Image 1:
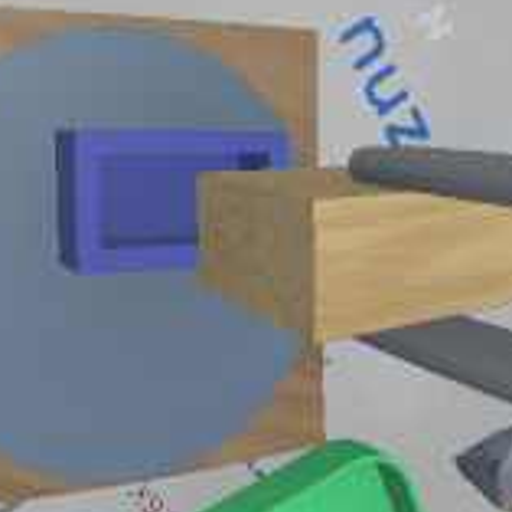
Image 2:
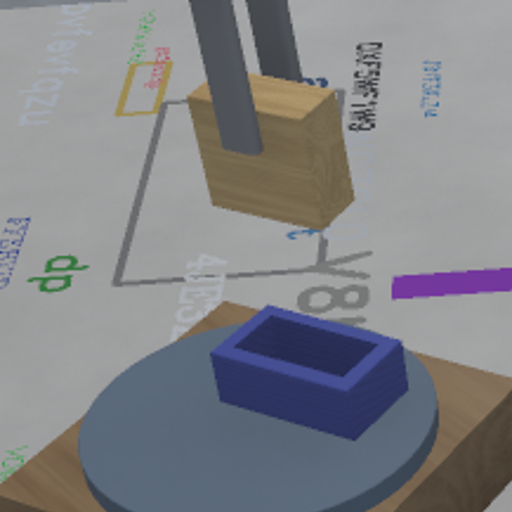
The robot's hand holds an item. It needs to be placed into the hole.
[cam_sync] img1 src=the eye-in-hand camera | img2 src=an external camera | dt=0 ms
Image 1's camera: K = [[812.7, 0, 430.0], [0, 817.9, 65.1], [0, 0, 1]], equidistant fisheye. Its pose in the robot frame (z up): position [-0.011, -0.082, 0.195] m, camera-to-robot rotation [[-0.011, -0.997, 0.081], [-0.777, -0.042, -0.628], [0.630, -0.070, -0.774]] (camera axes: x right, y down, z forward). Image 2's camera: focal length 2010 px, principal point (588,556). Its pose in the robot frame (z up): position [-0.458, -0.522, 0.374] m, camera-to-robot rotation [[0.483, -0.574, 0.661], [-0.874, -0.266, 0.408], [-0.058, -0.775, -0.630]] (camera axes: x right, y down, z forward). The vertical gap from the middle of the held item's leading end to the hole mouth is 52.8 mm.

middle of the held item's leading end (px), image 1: (303,220)
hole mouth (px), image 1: (188,199)
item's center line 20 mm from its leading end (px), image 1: (367,236)
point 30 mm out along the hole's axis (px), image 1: (243,210)
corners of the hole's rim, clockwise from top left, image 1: (98,154), (269,152), (270,238), (100,249)
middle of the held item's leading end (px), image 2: (283,203)
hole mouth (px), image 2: (305,345)
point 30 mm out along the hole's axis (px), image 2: (291,266)
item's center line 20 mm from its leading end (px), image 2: (271,147)
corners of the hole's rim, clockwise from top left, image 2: (232,347), (270,315), (379,344), (342,378)
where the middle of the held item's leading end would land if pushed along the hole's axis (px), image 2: (308,346)
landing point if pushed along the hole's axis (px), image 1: (192,199)

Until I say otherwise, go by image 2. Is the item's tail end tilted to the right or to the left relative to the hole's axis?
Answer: left

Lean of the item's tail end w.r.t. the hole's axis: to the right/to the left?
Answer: left

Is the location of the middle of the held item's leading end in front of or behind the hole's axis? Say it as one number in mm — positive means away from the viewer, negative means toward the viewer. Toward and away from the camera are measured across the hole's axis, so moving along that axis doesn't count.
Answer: -1

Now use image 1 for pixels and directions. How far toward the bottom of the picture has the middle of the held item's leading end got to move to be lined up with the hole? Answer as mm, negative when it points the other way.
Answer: 0
